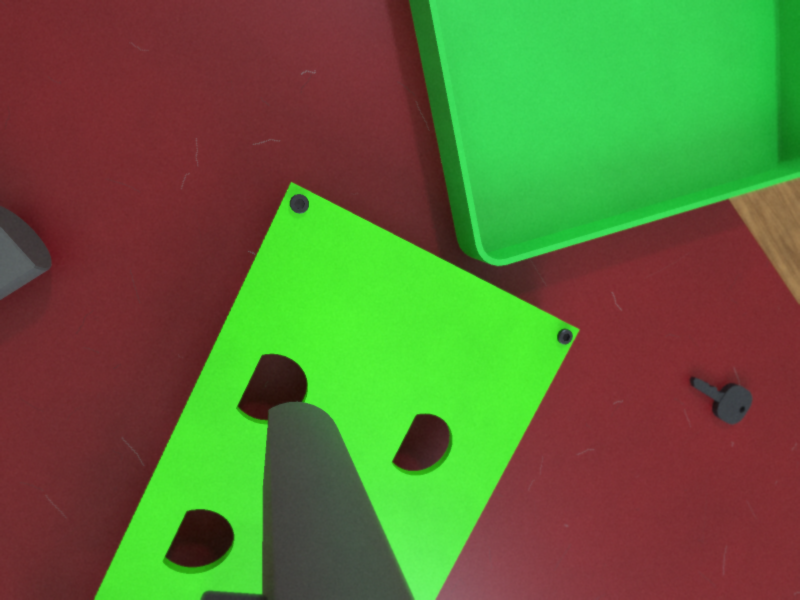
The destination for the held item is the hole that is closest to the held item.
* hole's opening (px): [270, 389]
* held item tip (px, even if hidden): [293, 448]
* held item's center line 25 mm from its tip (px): [299, 485]
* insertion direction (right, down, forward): [-0.26, -0.21, 0.94]
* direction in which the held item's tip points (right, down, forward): [-0.25, -0.07, 0.96]
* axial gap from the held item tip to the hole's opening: 0.0544 m
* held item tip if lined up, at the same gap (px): [274, 463]
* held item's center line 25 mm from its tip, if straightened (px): [300, 500]
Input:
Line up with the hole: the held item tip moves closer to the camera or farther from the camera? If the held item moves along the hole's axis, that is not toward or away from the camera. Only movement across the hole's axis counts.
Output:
farther
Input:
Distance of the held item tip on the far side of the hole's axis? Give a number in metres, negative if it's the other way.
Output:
-0.0038
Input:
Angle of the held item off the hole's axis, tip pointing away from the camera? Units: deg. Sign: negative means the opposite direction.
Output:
8
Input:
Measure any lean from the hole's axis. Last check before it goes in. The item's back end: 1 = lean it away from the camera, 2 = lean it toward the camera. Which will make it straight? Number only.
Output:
1
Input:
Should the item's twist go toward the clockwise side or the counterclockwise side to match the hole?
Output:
clockwise
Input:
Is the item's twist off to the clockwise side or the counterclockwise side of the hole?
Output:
counterclockwise
